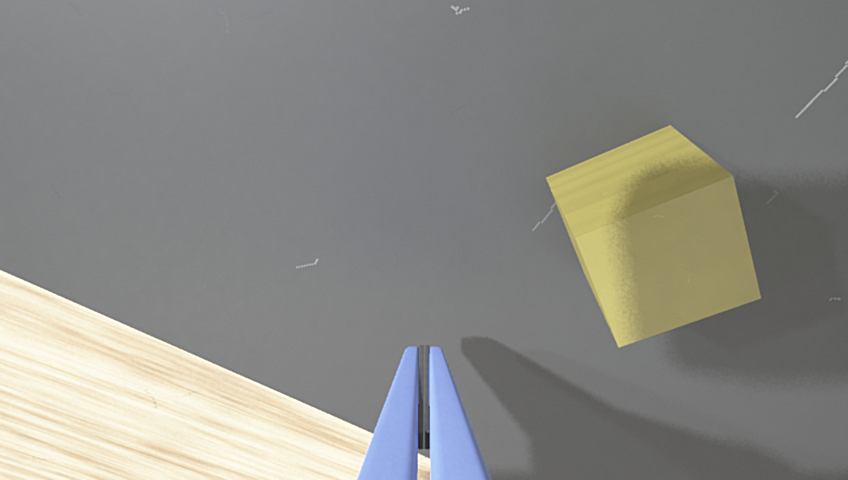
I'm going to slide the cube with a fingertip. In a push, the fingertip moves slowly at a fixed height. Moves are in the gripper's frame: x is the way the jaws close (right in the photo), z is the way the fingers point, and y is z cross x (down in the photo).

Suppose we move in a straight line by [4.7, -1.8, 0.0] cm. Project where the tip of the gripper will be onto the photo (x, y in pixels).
[673, 280]

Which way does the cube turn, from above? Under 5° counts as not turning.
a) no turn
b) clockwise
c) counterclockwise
c

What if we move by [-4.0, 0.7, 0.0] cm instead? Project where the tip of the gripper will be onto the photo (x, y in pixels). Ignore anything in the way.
[232, 379]
